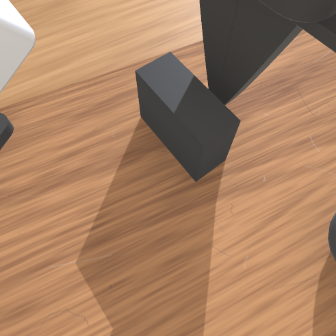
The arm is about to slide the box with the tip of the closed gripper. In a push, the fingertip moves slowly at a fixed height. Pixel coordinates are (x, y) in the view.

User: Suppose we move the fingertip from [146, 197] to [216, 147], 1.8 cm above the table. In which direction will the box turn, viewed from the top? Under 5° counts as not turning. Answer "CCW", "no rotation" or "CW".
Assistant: CCW

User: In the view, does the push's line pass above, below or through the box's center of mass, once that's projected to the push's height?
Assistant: Below it

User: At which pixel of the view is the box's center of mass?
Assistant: [183, 118]

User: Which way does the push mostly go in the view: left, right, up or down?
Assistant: right
